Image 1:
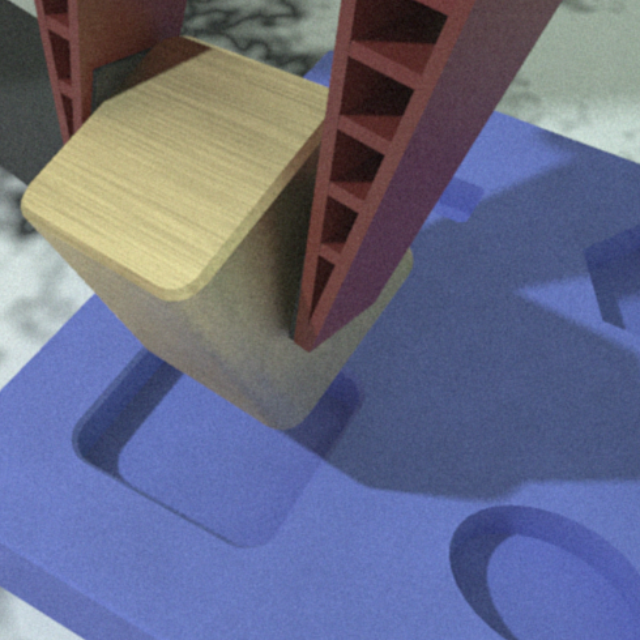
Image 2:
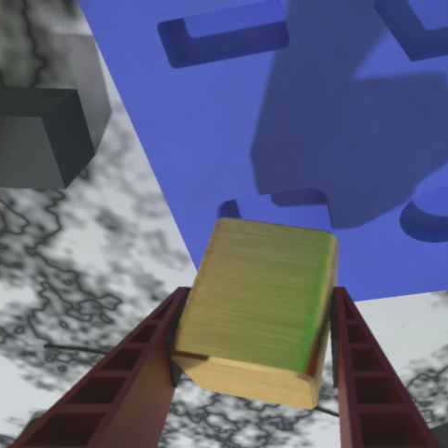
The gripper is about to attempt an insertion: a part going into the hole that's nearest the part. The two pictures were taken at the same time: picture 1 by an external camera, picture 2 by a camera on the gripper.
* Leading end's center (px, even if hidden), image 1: (275, 300)
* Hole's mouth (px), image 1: (222, 413)
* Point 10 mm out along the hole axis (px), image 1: (221, 381)
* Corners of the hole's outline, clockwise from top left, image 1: (191, 297), (370, 383), (259, 555), (62, 445)
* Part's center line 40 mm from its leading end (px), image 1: (187, 170)
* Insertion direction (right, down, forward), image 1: [-0.05, 0.74, 0.68]
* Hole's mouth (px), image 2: (280, 239)
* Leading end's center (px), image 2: (281, 253)
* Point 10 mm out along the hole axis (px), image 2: (279, 254)
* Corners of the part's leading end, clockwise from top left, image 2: (217, 215), (335, 231), (334, 285), (238, 271)
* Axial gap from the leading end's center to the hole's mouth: 24.3 mm
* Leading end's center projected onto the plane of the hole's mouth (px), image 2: (284, 214)
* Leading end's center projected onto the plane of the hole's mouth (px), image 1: (271, 381)
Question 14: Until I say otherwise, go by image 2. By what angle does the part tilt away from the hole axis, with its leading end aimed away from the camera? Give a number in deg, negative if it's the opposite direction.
-22
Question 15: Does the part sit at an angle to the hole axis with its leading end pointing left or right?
Right
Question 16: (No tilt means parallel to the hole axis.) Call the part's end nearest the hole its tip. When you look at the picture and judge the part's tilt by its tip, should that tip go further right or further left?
The tip should go further left.
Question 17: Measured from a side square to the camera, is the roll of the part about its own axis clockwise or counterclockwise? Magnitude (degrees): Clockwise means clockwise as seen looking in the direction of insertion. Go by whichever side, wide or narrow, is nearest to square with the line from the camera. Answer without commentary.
Counterclockwise, 12°
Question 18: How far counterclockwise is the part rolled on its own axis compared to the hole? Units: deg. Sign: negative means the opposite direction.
-10
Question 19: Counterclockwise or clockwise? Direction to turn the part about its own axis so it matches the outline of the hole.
Counterclockwise
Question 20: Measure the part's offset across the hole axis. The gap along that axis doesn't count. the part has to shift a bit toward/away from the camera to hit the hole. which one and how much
away, 12.3 mm
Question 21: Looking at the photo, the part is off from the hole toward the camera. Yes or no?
Yes
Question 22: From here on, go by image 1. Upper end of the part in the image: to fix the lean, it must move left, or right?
right
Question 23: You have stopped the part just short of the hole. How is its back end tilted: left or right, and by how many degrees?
Left, 22°
